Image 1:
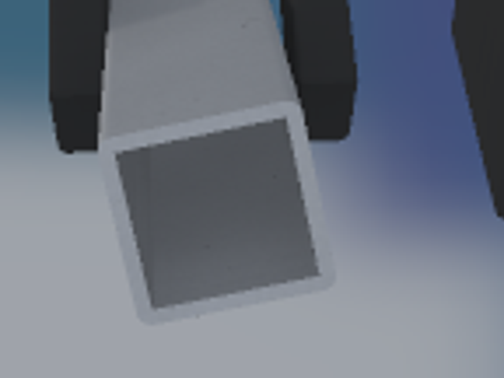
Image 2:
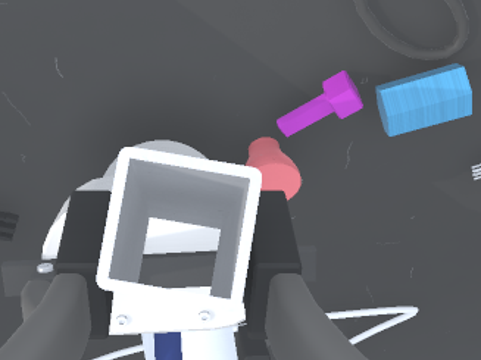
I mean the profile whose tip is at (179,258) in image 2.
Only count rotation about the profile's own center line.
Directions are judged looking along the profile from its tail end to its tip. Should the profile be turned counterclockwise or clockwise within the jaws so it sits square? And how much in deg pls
Counterclockwise, 10 degrees

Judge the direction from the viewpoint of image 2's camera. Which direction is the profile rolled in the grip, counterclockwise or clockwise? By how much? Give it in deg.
Clockwise, 10 degrees

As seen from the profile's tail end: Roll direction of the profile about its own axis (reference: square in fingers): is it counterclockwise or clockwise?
Clockwise

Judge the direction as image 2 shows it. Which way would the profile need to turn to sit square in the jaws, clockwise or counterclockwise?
Counterclockwise
